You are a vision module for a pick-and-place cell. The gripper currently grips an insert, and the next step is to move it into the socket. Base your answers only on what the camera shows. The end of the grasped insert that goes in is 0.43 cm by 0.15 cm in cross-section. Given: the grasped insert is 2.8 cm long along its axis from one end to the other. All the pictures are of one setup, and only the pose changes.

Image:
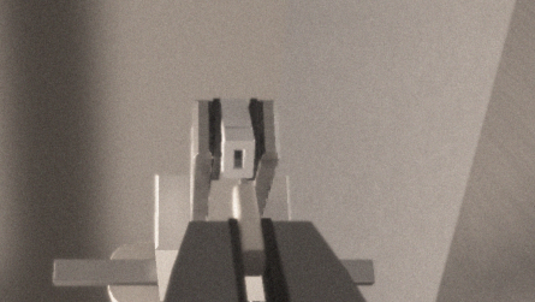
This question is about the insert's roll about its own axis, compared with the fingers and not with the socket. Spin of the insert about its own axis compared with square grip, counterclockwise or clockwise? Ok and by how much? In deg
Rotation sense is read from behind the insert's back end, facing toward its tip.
0.0 degrees

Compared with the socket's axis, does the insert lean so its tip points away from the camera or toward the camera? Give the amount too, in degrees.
0.0 degrees

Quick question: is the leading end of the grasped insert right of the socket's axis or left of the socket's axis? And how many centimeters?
0.00 cm

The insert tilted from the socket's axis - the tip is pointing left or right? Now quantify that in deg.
0.0 degrees

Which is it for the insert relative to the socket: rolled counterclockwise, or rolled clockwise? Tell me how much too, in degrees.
0.0 degrees

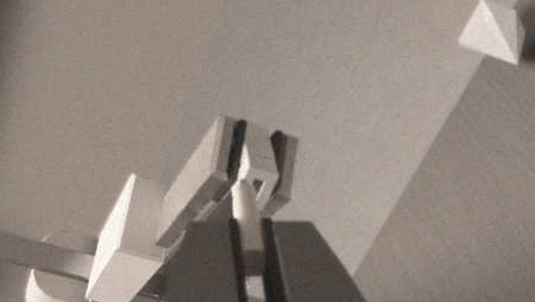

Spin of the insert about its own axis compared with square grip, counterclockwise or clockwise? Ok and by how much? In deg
0.0 degrees

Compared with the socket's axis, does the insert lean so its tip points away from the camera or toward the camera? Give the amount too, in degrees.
0.0 degrees

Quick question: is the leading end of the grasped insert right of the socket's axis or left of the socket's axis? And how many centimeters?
left, 0.29 cm

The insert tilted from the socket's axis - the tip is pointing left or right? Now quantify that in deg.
0.0 degrees

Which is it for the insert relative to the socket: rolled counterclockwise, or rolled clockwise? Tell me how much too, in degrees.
counterclockwise, 18.2 degrees

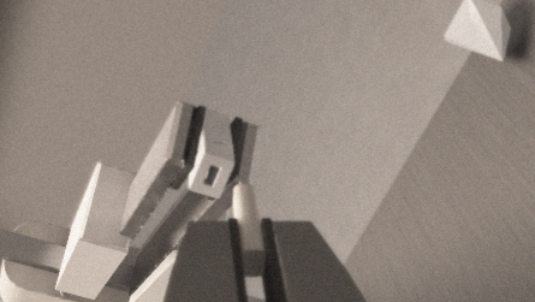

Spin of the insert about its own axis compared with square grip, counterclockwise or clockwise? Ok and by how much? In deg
0.0 degrees

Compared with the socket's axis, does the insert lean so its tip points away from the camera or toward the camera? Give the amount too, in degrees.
0.0 degrees

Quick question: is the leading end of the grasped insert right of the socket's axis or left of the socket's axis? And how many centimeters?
right, 0.65 cm

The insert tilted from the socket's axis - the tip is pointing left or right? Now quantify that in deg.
0.0 degrees

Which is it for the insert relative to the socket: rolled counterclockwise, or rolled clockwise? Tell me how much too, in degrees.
counterclockwise, 18.8 degrees

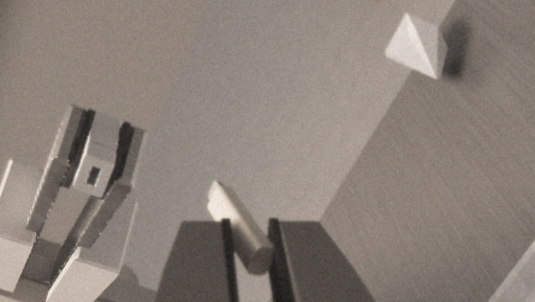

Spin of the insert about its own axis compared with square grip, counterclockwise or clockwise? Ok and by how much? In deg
clockwise, 22.2 degrees

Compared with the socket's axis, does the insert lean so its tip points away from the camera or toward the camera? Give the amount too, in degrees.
away, 1.8 degrees

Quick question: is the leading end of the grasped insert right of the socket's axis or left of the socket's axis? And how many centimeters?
right, 2.73 cm

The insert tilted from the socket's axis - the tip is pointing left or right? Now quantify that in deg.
left, 16.6 degrees

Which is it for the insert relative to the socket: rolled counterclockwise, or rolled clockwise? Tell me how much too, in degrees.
clockwise, 0.6 degrees

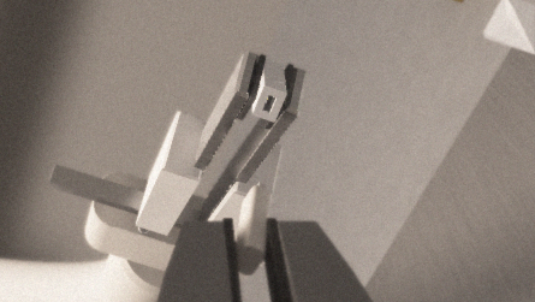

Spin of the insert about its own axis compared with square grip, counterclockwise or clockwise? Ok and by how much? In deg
clockwise, 25.9 degrees

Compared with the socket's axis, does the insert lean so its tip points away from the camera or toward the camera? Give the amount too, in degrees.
away, 1.7 degrees

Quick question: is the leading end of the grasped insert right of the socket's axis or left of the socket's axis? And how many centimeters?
left, 0.38 cm

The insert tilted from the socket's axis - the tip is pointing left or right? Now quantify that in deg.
right, 4.4 degrees

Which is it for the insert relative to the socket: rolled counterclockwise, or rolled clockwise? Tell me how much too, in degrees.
clockwise, 7.9 degrees

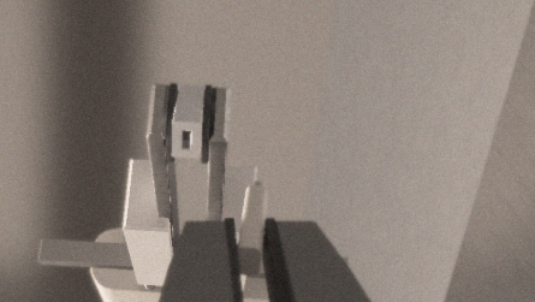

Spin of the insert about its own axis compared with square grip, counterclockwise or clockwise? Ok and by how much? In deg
clockwise, 0.1 degrees

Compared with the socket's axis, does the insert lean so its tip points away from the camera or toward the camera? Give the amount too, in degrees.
away, 0.8 degrees

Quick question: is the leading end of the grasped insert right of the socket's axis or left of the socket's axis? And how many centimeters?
right, 1.74 cm

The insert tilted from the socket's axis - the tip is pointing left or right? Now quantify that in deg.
right, 4.8 degrees

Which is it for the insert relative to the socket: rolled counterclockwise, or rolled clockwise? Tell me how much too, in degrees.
counterclockwise, 1.3 degrees

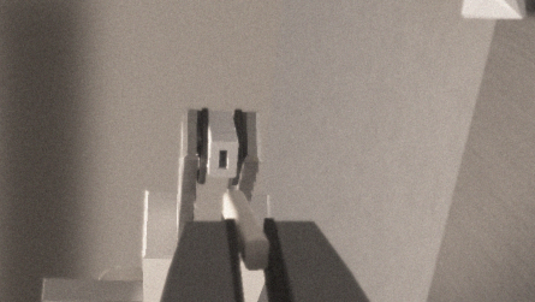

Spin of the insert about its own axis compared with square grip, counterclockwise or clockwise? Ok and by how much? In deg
counterclockwise, 0.2 degrees

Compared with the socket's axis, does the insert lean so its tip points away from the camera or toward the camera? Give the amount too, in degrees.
away, 1.8 degrees

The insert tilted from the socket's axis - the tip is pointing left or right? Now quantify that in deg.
left, 7.0 degrees

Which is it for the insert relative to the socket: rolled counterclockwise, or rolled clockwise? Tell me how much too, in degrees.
counterclockwise, 2.2 degrees
